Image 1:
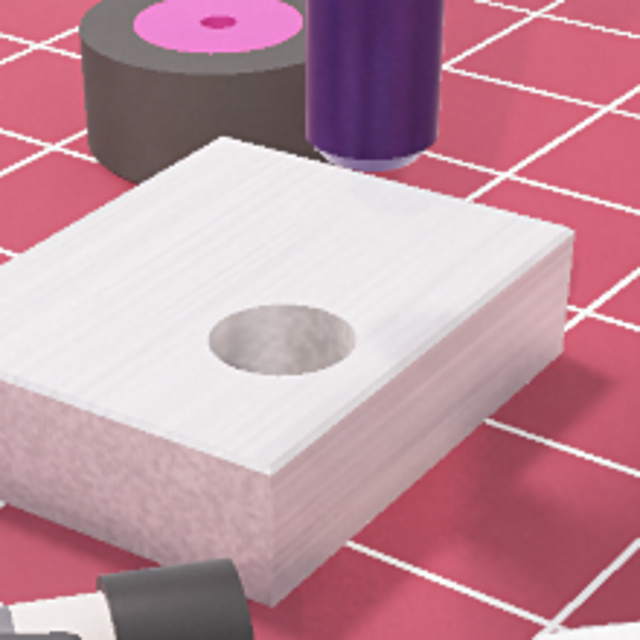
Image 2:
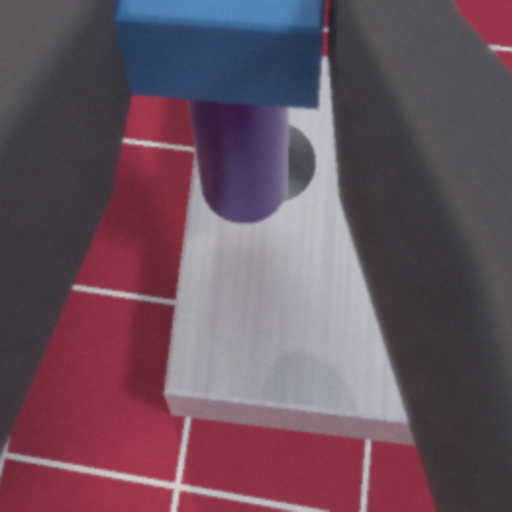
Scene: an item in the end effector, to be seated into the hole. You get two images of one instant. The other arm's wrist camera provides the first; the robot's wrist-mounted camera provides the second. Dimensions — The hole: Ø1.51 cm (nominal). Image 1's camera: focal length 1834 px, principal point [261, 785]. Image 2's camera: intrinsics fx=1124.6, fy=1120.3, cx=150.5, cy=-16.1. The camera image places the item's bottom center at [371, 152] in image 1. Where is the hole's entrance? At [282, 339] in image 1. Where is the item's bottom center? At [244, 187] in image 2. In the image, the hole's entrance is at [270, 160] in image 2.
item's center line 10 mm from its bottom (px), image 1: [374, 49]
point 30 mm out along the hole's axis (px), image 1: [280, 36]
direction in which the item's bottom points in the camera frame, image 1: [0.01, 0.75, 0.66]
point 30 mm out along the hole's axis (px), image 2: [269, 76]
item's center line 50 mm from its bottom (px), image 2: [232, 16]
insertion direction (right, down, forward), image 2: [0.10, 0.54, 0.84]
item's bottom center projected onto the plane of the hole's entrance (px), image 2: [247, 225]
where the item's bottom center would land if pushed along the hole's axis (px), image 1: [367, 300]
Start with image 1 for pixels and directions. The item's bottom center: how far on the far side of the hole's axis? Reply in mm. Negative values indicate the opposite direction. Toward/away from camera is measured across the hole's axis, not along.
8.3
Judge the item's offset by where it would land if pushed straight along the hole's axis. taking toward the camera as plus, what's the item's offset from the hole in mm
-8.3 mm
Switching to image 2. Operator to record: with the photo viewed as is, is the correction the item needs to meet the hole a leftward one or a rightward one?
Rightward
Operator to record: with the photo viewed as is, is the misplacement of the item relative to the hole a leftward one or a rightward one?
Leftward
